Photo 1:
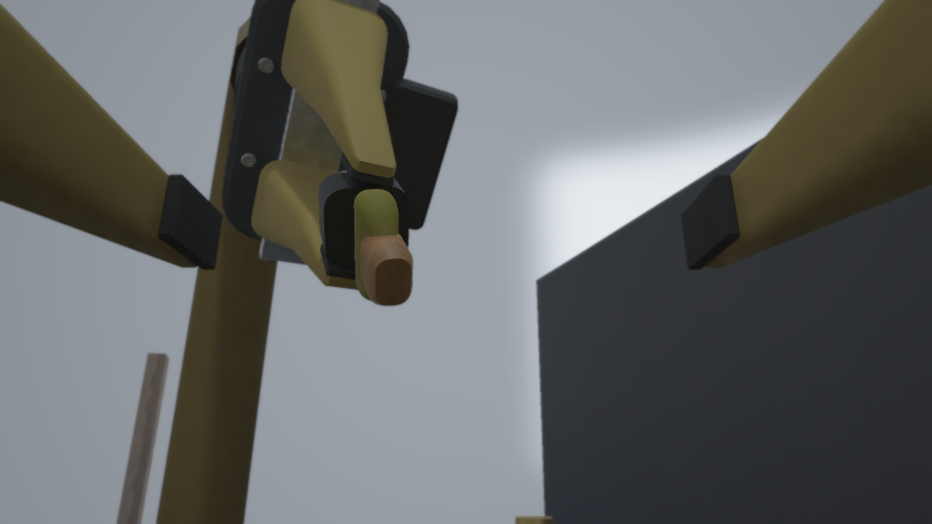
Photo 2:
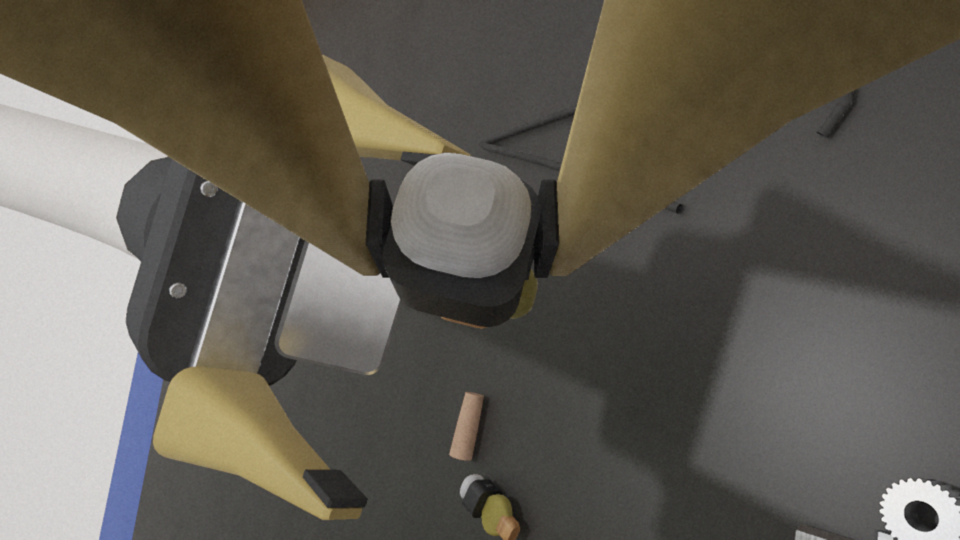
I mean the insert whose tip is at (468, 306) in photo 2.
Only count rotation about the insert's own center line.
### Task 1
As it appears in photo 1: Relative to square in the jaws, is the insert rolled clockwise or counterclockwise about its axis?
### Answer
counterclockwise
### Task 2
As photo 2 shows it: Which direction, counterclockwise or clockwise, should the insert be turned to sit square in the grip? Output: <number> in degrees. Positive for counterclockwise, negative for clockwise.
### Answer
14.4
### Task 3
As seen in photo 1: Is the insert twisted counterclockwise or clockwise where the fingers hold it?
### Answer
counterclockwise
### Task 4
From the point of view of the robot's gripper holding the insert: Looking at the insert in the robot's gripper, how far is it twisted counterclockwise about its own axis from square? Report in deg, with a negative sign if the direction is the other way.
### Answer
-14.4
